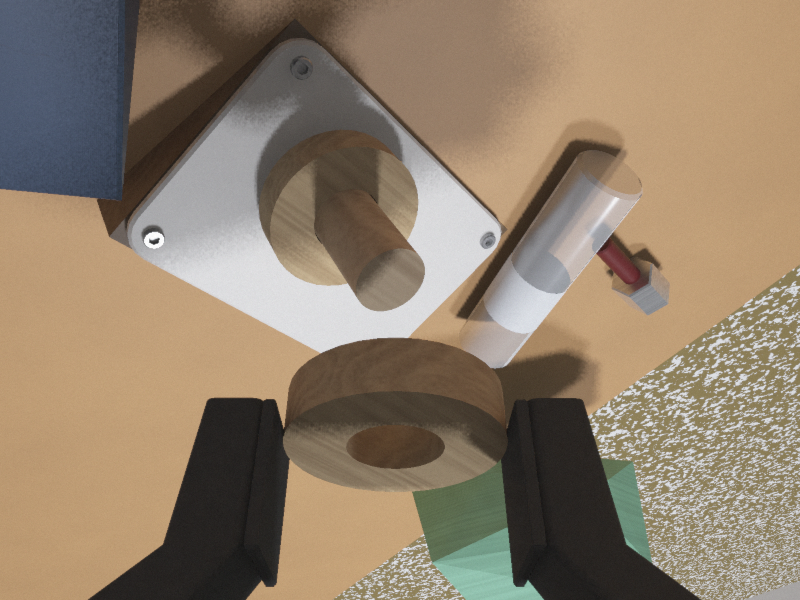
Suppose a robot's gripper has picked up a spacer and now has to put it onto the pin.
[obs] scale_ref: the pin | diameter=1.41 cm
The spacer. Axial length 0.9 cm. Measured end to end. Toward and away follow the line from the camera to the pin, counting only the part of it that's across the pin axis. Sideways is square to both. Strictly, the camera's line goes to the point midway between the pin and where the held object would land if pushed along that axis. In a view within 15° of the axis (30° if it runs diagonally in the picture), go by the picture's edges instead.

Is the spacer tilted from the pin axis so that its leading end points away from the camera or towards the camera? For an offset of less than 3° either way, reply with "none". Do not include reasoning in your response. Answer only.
none
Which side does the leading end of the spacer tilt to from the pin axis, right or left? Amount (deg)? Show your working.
Leading end at (395, 397)
10 mm back along its center line: (395, 456)
If it were straight, that would be at (423, 443)
The difference has a component of 31.2 px left
At about 6.85 px/mm, that's 31.2 / 6.85 = 4.6 mm
Its tail end leans asin(4.6 / 10) = 27° that way, so its leading end points right
=> 27° right
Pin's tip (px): (391, 280)
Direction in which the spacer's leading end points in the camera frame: [0.00, -0.79, 0.62]
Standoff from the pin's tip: 25.5 mm
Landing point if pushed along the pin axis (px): (338, 302)
